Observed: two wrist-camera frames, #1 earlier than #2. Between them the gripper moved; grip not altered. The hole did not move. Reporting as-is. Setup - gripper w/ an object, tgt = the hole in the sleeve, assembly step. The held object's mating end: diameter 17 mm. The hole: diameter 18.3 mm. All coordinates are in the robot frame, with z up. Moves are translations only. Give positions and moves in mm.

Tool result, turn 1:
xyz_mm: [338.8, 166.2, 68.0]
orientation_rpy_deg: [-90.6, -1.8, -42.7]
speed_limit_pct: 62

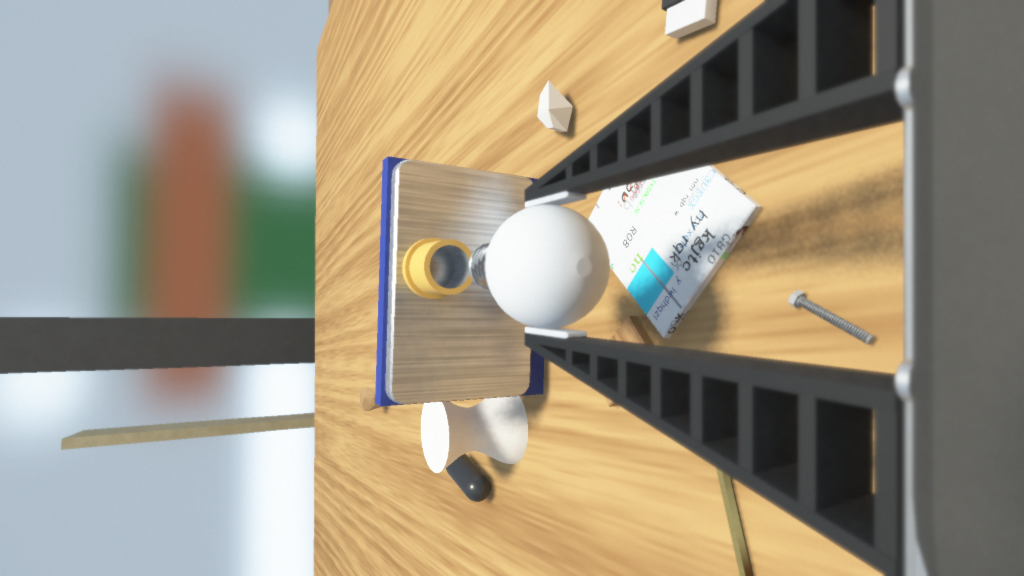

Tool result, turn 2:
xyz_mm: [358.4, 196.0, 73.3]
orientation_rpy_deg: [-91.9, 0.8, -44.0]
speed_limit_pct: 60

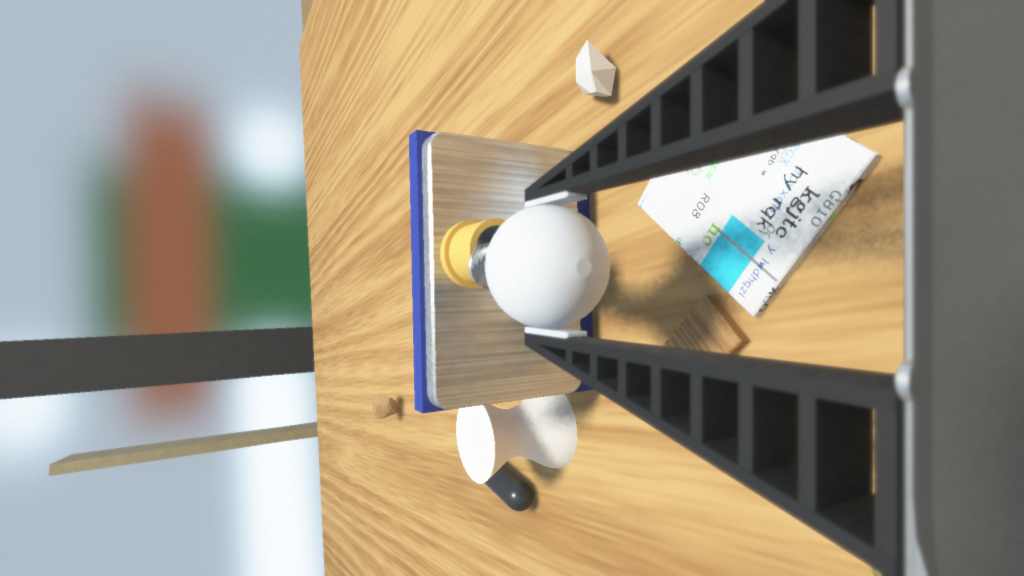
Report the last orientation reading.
[-91.9, 0.8, -44.0]
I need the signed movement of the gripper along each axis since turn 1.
[19.6, 29.8, 5.3]
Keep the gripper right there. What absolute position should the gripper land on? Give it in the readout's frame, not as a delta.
[358.4, 196.0, 73.3]
